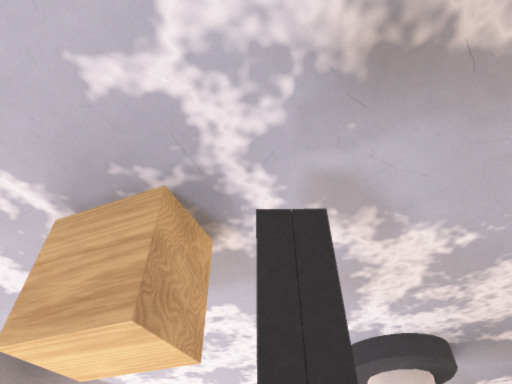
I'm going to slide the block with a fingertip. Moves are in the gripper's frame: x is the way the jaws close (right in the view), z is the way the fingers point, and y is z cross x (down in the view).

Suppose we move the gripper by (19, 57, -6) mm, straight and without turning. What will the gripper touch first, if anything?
Nothing
